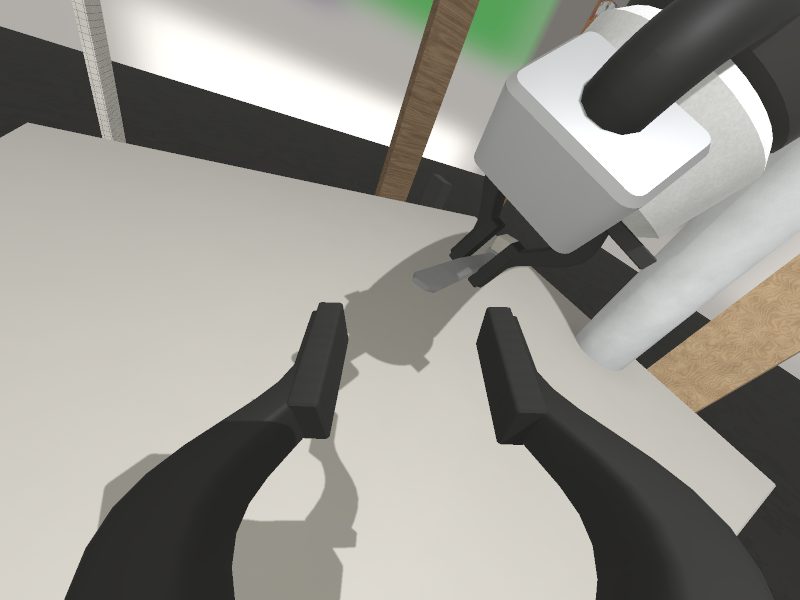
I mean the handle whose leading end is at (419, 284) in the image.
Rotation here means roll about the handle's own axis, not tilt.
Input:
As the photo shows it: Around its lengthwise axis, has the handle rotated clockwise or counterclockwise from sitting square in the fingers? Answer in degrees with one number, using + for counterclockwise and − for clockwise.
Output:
18.5
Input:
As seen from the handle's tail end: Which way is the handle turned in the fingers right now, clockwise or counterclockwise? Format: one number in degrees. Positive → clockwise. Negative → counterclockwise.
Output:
18.5
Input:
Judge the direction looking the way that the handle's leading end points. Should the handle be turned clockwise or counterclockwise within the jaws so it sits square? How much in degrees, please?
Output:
18.5° counterclockwise
